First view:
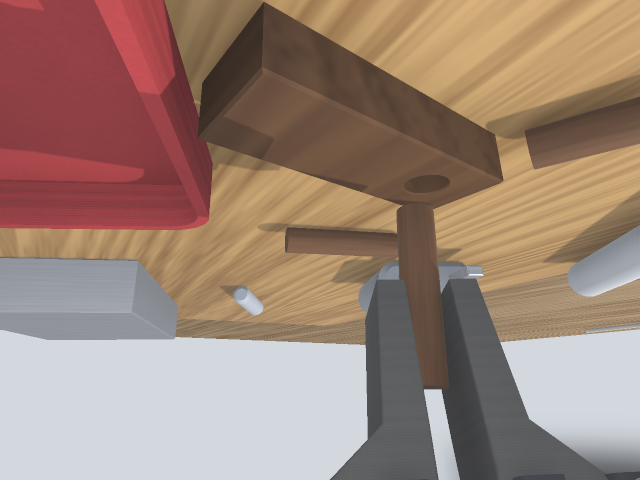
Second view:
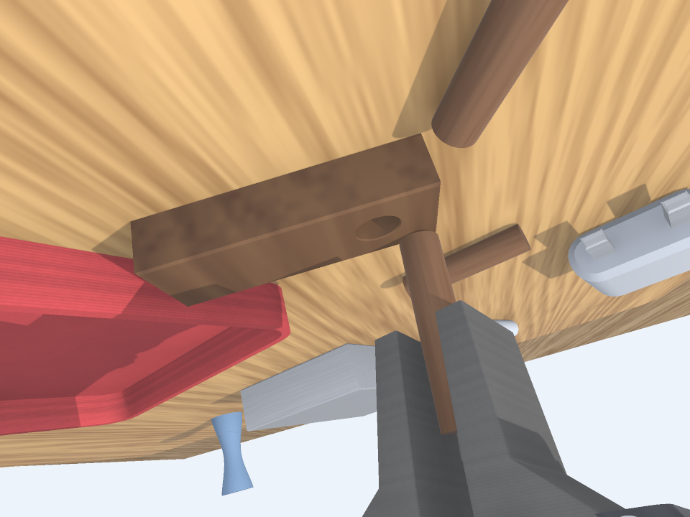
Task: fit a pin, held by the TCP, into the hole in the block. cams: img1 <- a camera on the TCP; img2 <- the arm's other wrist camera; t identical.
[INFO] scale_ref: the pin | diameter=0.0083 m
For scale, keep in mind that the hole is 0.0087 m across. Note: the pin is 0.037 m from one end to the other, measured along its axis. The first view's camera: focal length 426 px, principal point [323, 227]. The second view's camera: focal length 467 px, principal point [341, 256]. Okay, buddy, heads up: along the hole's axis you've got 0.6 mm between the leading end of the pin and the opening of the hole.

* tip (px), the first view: [414, 211]
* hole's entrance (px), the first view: [425, 185]
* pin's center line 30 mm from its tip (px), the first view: [423, 347]
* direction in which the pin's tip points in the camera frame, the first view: [0.03, -0.90, 0.43]
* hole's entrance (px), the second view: [377, 228]
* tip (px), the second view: [418, 240]
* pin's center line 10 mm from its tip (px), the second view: [429, 285]
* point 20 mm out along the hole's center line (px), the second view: [410, 328]
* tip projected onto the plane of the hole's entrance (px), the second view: [417, 238]
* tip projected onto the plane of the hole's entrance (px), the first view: [414, 209]

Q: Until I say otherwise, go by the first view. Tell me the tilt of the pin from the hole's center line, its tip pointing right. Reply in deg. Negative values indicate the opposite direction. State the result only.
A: 2

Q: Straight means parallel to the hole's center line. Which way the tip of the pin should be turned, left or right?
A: It should be turned to the left.

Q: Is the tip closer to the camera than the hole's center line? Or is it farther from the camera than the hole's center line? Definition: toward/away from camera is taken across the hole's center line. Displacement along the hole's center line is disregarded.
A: farther

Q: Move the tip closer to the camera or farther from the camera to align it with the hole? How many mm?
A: closer, 12.2 mm

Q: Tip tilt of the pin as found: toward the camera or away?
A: As found, the tip is tilted 6° away from the camera.

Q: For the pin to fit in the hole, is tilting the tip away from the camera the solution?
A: No

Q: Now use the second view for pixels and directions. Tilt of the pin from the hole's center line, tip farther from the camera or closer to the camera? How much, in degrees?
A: farther, 3 degrees

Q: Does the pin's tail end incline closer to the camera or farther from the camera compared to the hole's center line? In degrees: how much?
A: closer, 3 degrees
